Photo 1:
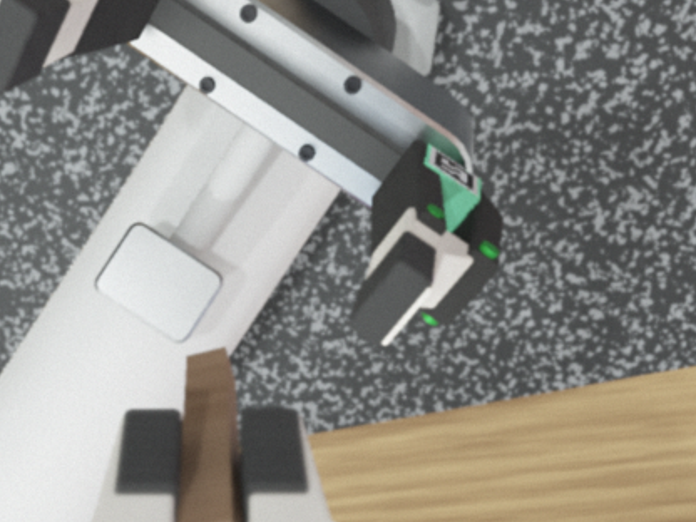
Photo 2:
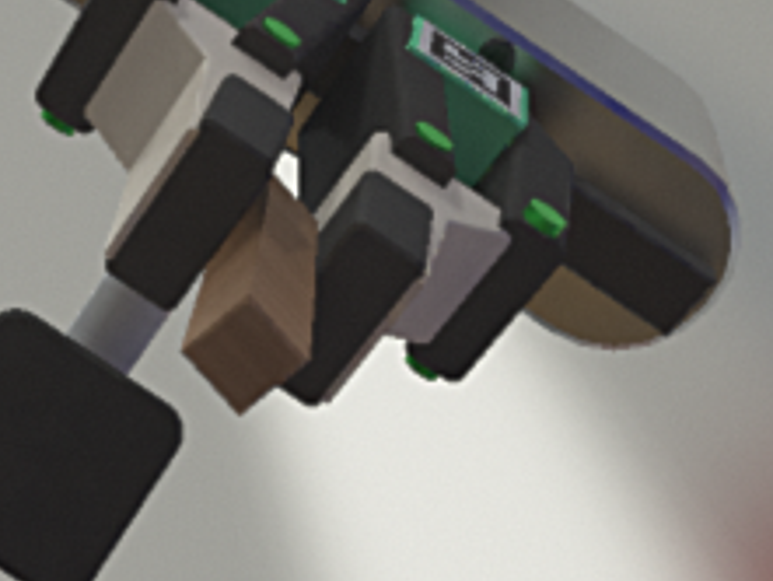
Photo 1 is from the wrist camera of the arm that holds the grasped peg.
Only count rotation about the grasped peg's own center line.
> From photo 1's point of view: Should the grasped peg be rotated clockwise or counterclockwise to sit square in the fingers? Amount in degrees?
clockwise, 14 degrees
